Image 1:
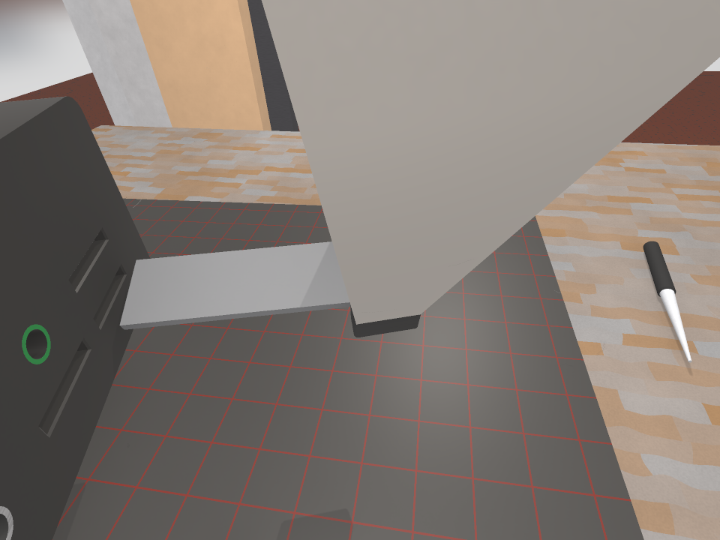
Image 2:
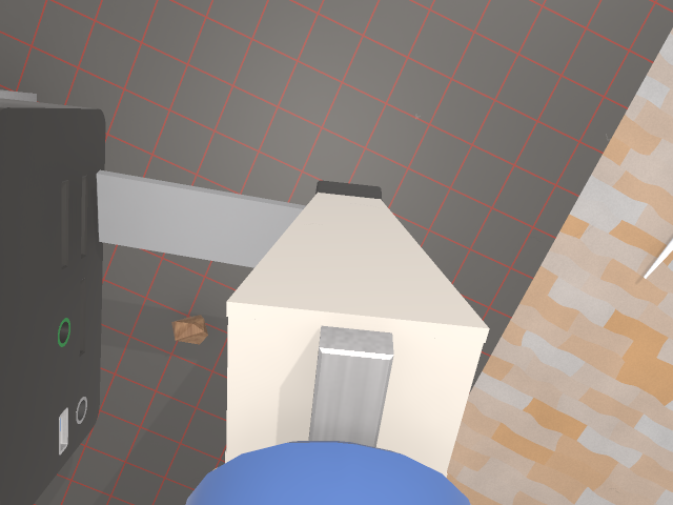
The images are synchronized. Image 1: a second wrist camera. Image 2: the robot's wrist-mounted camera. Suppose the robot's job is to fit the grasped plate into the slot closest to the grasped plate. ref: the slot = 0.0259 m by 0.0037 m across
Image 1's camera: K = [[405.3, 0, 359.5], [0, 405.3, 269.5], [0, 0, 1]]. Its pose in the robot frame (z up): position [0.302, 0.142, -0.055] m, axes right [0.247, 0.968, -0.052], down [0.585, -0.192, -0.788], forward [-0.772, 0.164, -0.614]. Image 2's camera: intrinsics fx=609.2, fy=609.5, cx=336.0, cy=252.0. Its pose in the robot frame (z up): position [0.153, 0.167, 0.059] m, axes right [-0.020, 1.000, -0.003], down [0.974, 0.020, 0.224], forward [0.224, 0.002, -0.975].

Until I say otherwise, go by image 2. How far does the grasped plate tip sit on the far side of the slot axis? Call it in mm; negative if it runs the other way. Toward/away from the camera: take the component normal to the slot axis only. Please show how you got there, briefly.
Image 2: tip at (99, 206), slot at (84, 217)
Image 1: tip at (130, 293), slot at (111, 294)
Let g be the gap along the axis, d the offset away from image 2's camera, and s the offset downward in image 2
s ≈ -3.9 mm
In image 2 it looks 4.1 mm out along the axis: 0.93 g + 0.37 d = 4.1
In image 1 it looks 0.5 mm across the axis (down is positive): 0.91 d + 0.42 s = 0.5
Solving: g = 3.5 mm, d = 2.3 mm
=> 2.3
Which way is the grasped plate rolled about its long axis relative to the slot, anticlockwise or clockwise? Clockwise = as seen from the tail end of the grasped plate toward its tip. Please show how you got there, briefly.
Across its tip, its midline runs from (97, 171) to (100, 239)
Matched to the slot, that would run from (102, 168) to (95, 243)
So it's rolled about 18° anticlockwise
=> Anticlockwise
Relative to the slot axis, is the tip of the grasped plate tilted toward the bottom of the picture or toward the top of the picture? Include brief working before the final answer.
Tip at (99, 206)
50 mm back along its center line: (250, 232)
If it were straight, that would be at (251, 222)
The difference has a component of 9.8 px toward the bottom of the picture
At about 3.03 px/mm, that's 9.8 / 3.03 = 3.2 mm
Its tail end leans asin(3.2 / 50) = 4° that way, so its tip points toward the top of the picture
=> Up
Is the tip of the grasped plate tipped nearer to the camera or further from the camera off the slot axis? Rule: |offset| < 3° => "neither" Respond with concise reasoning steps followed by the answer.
If it were straight, the grasped plate would be seen about 70° from end-on
It's seen about 71° from end-on
Its tail end leans 71 - 70 = 1° further from the camera, so its tip points nearer to the camera
=> neither
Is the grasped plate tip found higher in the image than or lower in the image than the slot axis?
Higher
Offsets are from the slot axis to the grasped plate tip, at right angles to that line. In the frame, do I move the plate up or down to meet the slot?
down
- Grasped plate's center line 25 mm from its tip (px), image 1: (207, 285)
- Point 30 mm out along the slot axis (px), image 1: (208, 281)
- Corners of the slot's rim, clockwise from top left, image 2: (82, 178), (87, 176), (86, 254), (81, 257)
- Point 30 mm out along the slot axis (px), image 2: (177, 227)
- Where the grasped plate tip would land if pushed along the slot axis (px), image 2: (88, 205)
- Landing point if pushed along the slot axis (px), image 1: (118, 294)
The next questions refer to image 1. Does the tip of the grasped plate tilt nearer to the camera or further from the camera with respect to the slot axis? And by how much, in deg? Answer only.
3° further
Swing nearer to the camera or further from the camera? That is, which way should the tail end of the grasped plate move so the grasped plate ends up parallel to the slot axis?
Further
